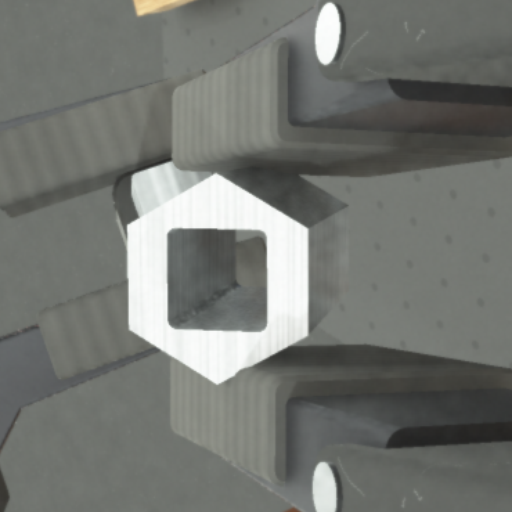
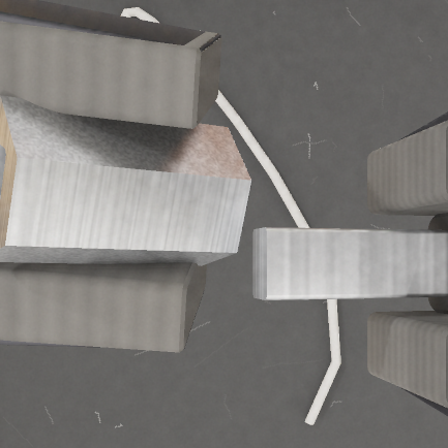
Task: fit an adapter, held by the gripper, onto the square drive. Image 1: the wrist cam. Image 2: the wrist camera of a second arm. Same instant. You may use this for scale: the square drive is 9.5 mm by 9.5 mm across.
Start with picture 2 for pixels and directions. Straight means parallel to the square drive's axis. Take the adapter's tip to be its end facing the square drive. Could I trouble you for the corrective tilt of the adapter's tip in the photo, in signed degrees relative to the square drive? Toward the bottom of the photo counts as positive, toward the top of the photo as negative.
-2°

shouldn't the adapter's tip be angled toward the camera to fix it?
yes

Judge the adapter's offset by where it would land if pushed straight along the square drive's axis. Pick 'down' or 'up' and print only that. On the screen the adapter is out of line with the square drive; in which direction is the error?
up

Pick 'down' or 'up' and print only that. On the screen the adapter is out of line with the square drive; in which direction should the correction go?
down

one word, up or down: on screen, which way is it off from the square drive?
up

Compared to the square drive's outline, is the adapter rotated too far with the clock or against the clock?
with

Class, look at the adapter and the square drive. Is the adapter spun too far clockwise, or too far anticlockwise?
clockwise

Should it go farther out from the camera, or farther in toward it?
Farther in toward the camera, 9.1 mm.

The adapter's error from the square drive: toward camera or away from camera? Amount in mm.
Away from camera, 9.1 mm.
